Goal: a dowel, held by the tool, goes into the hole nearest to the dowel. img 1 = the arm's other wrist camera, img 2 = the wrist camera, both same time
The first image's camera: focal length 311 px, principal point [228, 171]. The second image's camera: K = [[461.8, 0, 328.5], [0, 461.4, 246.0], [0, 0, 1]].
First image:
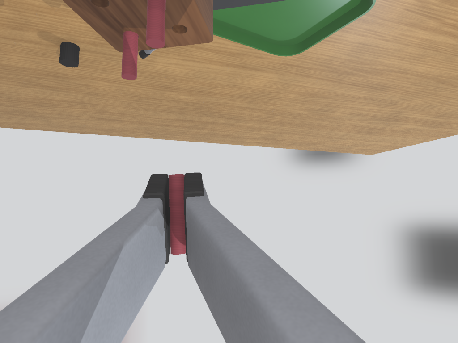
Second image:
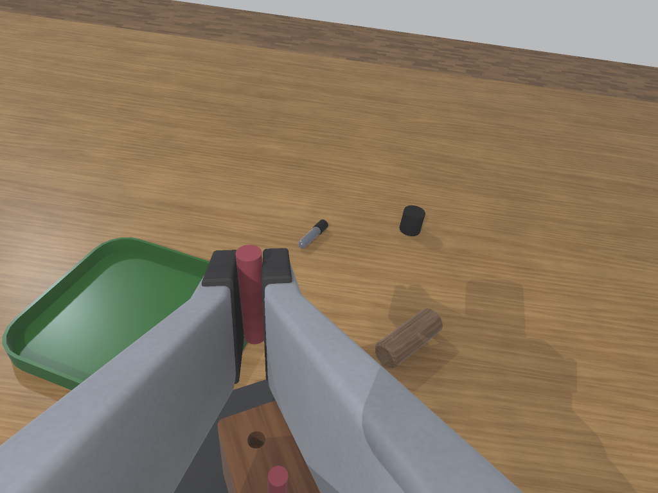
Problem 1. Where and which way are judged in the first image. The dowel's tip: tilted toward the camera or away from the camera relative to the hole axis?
toward
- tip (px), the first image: [176, 174]
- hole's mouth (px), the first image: [179, 29]
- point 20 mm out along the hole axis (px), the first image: [178, 77]
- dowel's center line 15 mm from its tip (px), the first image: [177, 215]
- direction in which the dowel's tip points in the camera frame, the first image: [-0.04, -1.00, 0.08]
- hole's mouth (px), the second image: [256, 439]
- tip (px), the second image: [255, 335]
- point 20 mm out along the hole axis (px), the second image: [256, 409]
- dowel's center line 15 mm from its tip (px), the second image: [252, 295]
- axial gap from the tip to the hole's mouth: 57.8 mm
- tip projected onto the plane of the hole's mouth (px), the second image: [256, 439]
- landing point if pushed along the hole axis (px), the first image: [179, 29]
